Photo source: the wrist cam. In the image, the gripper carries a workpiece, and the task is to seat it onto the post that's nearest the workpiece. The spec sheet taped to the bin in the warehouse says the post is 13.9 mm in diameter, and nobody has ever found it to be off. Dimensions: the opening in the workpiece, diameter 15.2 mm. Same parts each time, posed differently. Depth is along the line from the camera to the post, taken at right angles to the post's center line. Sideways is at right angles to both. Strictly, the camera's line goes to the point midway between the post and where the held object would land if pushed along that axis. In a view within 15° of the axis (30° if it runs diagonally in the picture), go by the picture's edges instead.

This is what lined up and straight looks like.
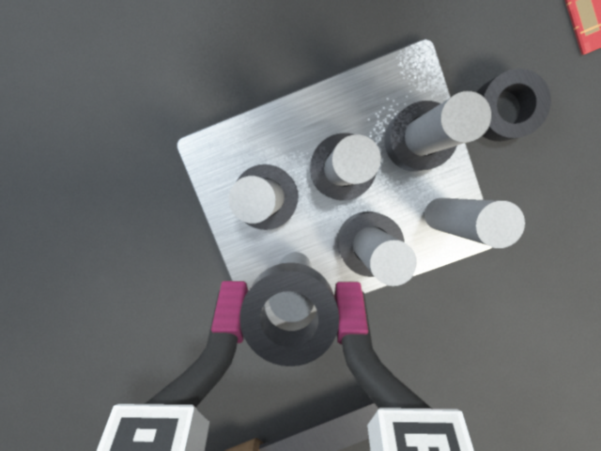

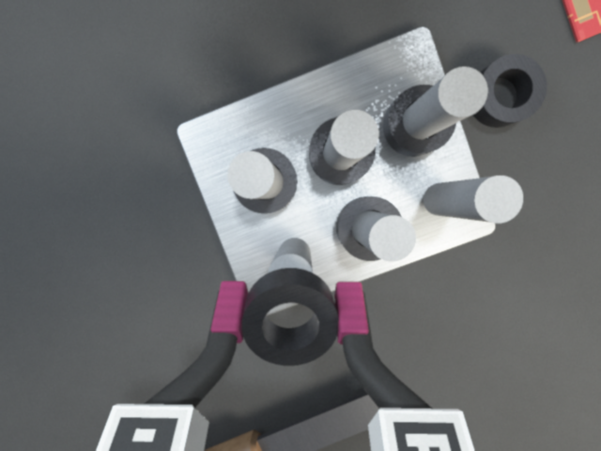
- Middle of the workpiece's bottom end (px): (290, 306)
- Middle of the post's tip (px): (290, 276)
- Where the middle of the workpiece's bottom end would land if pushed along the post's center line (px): (290, 302)

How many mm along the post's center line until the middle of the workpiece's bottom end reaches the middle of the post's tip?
Can't tell exactly from nearly end-on: roughly 0 to 11 mm. A side view would settle it.

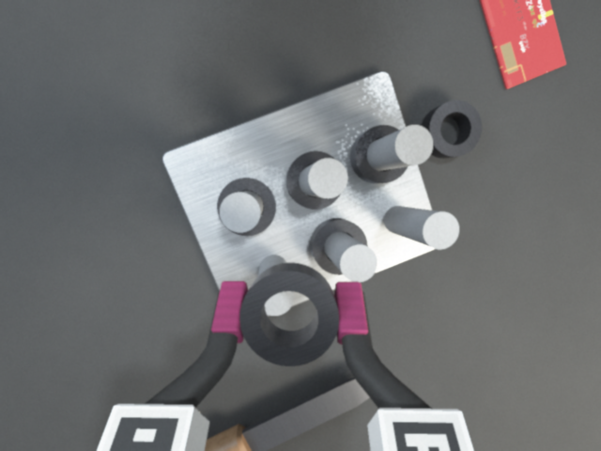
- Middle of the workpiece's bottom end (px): (290, 305)
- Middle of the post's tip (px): (274, 297)
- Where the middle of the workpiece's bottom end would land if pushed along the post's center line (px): (287, 283)
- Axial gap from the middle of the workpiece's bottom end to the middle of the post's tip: 20.8 mm

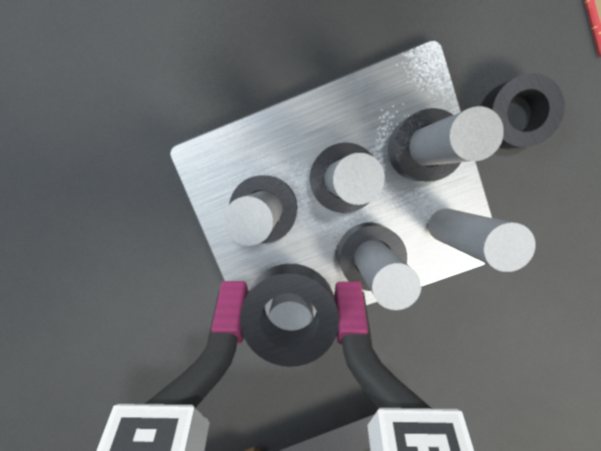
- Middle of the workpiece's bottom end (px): (290, 306)
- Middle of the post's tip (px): (290, 324)
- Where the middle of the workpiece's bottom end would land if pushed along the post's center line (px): (291, 305)
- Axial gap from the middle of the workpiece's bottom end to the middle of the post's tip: 0.2 mm

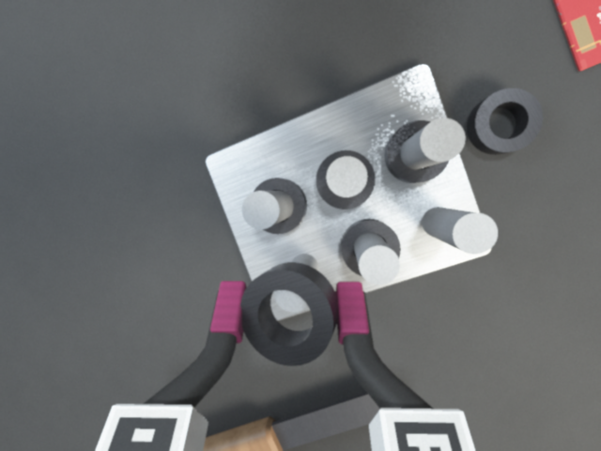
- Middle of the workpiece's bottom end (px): (295, 305)
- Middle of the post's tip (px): (292, 293)
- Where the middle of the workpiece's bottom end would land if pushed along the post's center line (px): (303, 282)
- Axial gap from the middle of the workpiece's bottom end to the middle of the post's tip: 22.3 mm
